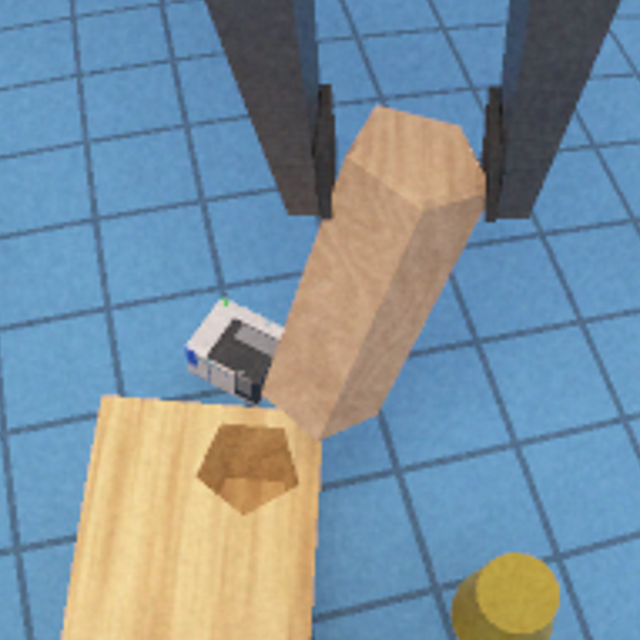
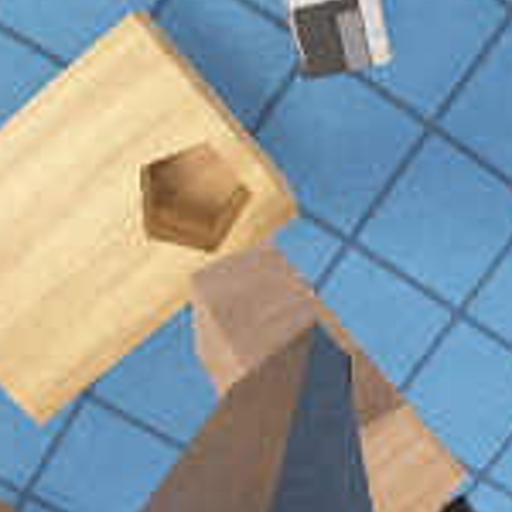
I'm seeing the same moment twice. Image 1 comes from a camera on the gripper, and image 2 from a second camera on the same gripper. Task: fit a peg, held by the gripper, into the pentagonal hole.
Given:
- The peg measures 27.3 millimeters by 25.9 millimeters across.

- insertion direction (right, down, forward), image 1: [-0.13, 0.52, 0.84]
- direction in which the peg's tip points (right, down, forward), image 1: [-0.32, 0.59, 0.74]
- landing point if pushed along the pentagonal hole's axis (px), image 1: [312, 466]
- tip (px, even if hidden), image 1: [319, 392]
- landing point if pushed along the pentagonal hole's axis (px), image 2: [241, 248]
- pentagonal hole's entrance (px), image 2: [191, 199]
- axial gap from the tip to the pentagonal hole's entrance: 39.6 mm
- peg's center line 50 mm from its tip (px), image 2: [325, 418]
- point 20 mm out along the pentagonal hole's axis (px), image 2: [190, 219]
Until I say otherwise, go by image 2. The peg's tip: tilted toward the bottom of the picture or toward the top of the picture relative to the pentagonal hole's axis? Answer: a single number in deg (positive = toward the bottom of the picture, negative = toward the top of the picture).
-5
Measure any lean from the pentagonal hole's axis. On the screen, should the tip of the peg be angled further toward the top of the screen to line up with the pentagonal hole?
No
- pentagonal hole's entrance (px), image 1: [248, 465]
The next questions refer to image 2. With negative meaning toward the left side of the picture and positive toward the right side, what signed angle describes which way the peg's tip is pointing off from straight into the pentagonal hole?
-12°
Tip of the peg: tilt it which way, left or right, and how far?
12° to the right
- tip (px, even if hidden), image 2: [247, 301]
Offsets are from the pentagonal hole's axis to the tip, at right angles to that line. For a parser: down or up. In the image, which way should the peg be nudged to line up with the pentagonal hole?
up
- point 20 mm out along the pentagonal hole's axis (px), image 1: [247, 430]
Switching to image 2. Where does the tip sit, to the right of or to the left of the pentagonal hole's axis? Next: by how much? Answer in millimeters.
right, 11.3 mm
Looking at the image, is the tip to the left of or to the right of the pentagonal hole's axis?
right
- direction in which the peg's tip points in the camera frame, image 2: [-0.33, -0.47, 0.82]
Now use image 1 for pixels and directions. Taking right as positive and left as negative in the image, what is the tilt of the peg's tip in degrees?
-12°
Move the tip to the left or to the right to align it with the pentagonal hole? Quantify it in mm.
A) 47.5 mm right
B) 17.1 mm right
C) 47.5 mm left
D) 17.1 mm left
D
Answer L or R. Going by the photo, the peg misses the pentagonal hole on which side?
R
